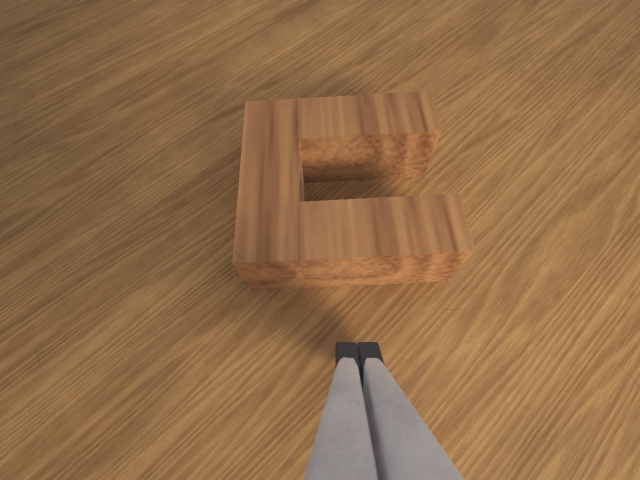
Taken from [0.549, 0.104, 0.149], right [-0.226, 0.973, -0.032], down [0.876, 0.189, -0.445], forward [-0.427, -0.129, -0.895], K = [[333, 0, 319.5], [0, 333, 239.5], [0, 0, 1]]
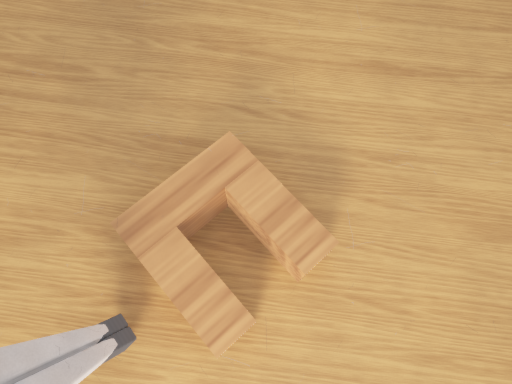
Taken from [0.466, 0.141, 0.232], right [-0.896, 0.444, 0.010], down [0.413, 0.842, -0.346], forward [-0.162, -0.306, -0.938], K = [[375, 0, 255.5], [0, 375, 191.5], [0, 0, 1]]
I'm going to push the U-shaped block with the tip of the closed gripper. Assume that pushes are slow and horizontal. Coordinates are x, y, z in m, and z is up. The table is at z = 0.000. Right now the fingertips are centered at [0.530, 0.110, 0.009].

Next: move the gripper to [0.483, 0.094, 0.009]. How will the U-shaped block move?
It slides along with almost no turn.
